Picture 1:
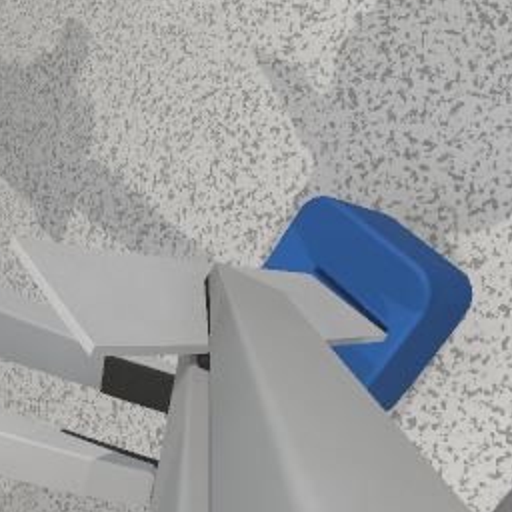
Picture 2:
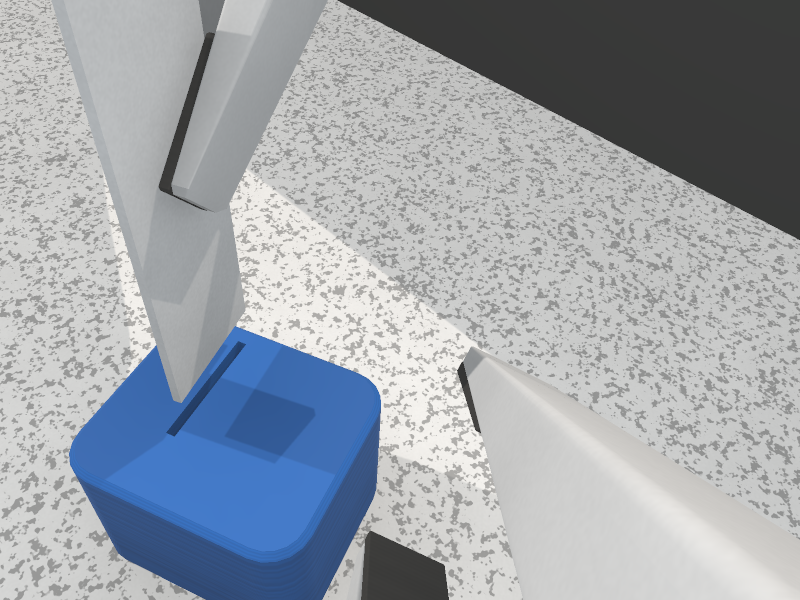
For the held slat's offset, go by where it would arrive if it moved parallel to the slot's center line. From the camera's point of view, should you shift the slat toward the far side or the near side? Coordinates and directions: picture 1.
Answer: The far side
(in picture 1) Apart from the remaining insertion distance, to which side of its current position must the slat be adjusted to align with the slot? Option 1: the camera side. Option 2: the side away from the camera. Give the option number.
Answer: 2
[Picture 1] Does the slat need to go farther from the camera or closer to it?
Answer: Farther from the camera, by 3.2 mm.
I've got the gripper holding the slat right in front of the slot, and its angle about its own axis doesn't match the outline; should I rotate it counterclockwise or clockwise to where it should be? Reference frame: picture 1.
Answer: Rotate it 3.8° clockwise.
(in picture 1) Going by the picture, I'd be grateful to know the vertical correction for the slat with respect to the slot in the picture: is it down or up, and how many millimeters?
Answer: Up, 2.1 mm
